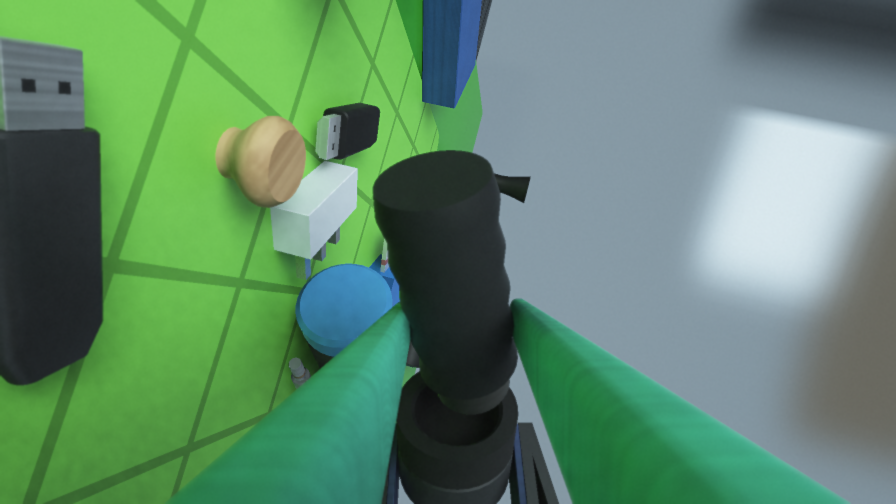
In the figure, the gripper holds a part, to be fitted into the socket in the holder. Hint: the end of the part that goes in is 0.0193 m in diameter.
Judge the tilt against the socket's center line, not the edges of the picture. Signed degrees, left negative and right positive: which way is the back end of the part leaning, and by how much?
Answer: -9.8°
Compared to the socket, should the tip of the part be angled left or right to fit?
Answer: Left.
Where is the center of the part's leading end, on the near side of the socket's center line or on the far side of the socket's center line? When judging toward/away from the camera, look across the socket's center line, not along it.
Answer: far side
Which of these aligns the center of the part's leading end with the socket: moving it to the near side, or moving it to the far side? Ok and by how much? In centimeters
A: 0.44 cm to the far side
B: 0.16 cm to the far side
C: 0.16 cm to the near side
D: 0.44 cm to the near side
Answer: D
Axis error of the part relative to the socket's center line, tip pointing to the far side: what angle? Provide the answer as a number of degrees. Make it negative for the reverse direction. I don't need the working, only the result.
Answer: 4.6
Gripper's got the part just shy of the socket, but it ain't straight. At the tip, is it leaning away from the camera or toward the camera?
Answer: Away
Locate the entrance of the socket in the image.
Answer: (456, 406)
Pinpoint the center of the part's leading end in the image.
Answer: (473, 384)
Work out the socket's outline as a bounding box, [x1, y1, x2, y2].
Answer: [414, 374, 499, 442]
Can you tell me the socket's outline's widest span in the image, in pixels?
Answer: 85
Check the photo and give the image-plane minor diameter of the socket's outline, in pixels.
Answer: 69
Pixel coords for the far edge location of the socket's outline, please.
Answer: (459, 374)
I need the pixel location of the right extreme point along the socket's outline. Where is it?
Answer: (499, 409)
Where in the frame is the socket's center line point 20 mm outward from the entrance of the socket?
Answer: (459, 349)
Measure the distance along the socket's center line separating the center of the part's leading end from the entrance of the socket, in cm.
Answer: 0.39
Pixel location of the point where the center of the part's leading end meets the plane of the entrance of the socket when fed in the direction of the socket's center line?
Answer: (472, 394)
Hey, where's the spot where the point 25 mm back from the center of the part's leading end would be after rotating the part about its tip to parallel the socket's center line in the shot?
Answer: (478, 310)
